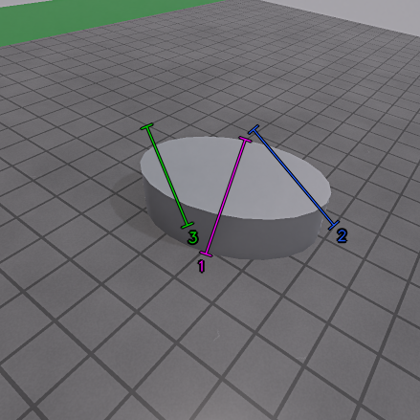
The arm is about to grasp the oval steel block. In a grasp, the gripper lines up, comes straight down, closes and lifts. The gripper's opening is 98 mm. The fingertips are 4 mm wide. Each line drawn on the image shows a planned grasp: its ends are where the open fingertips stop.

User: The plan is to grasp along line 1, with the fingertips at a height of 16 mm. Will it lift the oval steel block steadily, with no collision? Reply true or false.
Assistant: true
